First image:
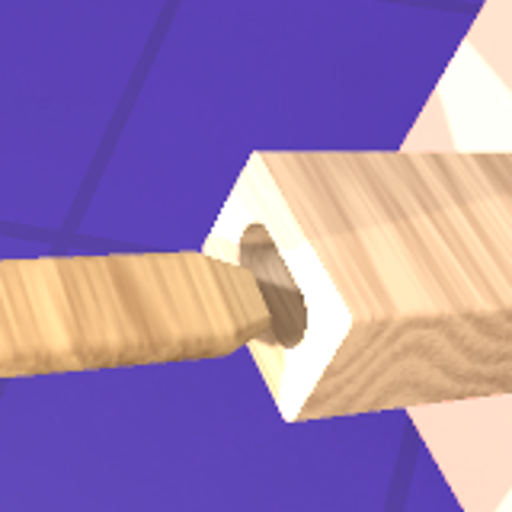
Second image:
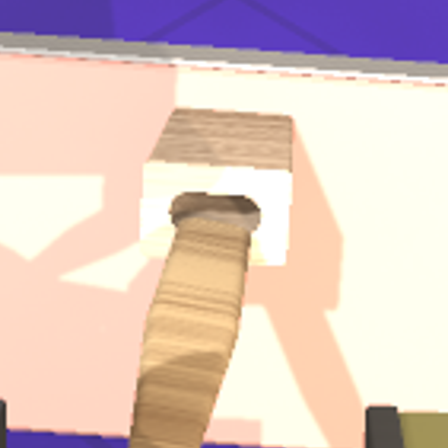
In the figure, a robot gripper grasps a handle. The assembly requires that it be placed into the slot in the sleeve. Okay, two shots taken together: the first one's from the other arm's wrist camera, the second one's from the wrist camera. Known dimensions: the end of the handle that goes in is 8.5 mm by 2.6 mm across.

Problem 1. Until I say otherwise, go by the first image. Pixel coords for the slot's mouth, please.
[271, 284]
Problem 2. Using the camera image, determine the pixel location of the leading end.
[256, 299]
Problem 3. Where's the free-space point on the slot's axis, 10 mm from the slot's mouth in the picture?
[148, 292]
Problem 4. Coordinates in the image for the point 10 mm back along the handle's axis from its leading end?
[132, 308]
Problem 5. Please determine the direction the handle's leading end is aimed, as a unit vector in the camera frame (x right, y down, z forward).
[0.77, 0.04, 0.64]
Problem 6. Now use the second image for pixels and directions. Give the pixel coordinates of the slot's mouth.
[215, 214]
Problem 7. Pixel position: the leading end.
[215, 227]
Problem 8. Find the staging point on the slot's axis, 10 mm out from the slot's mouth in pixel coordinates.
[210, 232]
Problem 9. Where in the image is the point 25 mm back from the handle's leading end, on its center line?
[203, 277]
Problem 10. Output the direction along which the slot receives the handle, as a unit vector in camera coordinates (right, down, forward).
[0.01, -0.24, 0.97]
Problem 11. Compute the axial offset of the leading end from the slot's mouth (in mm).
0.8
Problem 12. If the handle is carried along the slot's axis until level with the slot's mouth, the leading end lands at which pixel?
[216, 226]
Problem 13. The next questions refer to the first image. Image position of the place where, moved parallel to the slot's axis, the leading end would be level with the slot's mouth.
[265, 299]
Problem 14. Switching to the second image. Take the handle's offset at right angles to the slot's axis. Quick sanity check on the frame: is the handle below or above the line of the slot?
Below
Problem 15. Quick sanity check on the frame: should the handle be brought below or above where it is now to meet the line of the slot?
Above
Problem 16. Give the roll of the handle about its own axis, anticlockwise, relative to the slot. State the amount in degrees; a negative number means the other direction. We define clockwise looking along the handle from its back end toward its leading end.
-6
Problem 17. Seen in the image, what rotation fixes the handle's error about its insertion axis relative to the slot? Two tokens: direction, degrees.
anticlockwise 6
